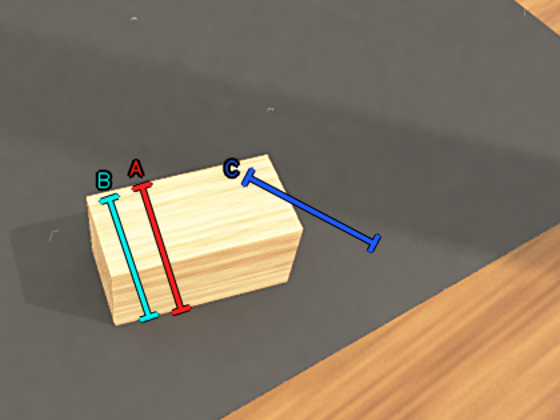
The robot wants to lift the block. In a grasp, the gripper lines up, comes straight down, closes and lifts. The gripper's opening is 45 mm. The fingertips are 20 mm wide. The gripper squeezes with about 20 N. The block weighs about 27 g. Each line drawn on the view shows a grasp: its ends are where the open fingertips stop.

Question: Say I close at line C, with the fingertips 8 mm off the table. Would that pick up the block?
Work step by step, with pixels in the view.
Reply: Open fingertips: (248, 177) and (374, 243)
Way in: clear.
The fingers overlap it by 20 mm from their tips.
They meet a corner or a slope.
That's too steep for friction to hold.
Answer: No.
